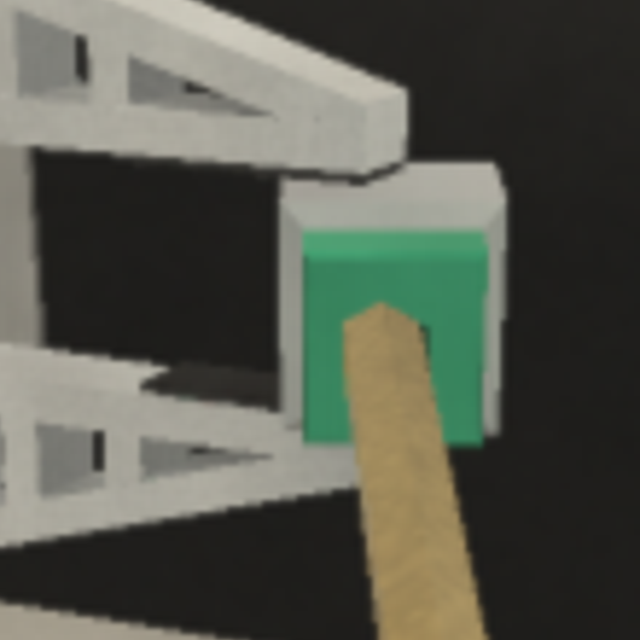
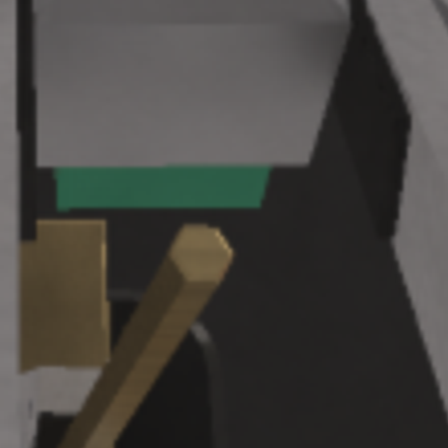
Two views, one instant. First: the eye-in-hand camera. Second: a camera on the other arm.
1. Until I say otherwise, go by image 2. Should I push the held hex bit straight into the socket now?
Not yet. Swing the held hex bit's back end 8° right, pivoting on its tip. Shift the held hex bit 4.6 mm left. Then slide it straight in.
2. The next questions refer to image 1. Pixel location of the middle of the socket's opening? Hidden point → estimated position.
(393, 351)
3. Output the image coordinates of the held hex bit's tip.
(380, 341)
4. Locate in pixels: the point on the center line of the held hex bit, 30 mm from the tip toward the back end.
(425, 605)
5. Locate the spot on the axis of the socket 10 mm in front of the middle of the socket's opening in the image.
(396, 395)
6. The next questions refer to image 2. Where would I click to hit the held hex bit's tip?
(202, 252)
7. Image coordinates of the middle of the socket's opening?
(152, 127)
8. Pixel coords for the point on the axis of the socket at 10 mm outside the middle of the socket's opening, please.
(142, 202)
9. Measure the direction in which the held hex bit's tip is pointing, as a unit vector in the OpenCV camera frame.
[0.15, -0.53, -0.83]
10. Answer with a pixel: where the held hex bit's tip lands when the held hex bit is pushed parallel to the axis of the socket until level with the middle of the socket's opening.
(226, 142)
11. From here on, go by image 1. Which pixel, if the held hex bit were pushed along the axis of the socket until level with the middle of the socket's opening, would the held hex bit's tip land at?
(377, 278)
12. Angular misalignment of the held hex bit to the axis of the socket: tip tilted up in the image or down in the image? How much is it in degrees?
up, 8°
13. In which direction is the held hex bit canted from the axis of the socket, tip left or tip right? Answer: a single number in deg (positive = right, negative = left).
-3
